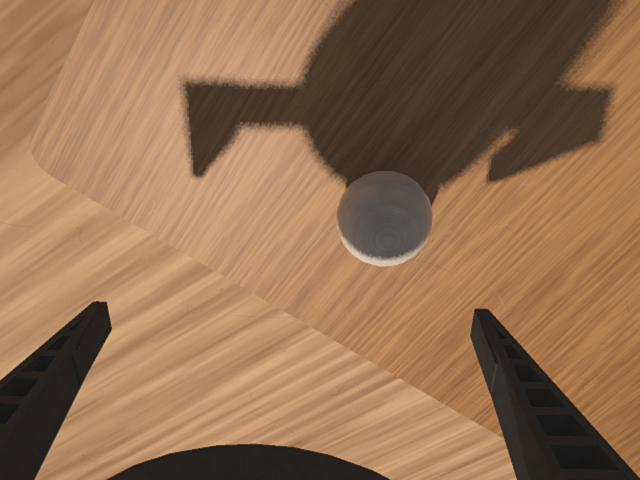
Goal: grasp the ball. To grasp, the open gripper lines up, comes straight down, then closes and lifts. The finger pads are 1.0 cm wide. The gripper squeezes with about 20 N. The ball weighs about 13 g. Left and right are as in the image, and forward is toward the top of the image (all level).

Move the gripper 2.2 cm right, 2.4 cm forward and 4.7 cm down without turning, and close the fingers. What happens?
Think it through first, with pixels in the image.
Open fingertips: [207, 177] and [515, 182]
Their height above the table: 2.2 cm
Way in: clear.
The fingers overlap it by 0.7 cm from their tips.
They only catch its edge, so the first finger pushes it aside.
Answer: A finger catches its edge, and pushes it aside.
